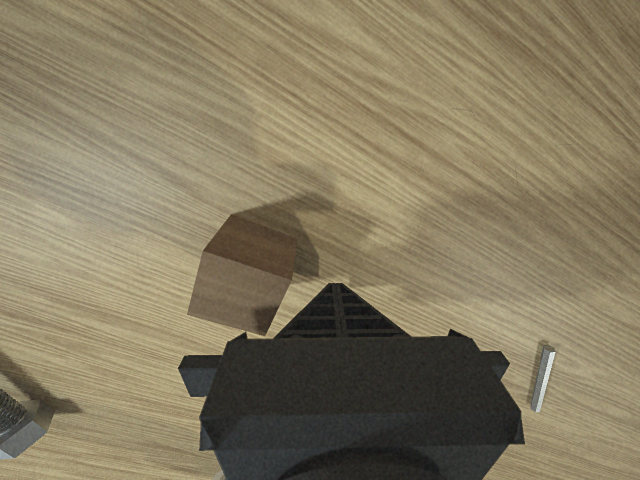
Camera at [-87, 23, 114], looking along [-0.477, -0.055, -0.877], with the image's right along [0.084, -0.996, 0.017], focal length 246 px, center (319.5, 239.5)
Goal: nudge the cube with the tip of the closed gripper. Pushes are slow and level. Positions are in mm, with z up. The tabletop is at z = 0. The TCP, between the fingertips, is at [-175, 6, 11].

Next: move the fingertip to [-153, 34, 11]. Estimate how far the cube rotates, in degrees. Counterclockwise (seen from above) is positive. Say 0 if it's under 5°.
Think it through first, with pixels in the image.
The push goes from [335, 293] to [283, 256].
In the image, it goes mostly left.
The center of mass is at [247, 272]. Projected to the push's height, it's at [250, 265].
The push's line passes above the center of mass.
Pushing left, above the center of mass, turns it counterclockwise.
Answer: 24

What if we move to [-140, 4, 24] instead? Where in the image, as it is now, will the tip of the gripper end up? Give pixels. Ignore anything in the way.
[350, 250]

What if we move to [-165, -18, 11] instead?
[380, 281]

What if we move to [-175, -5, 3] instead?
[352, 284]
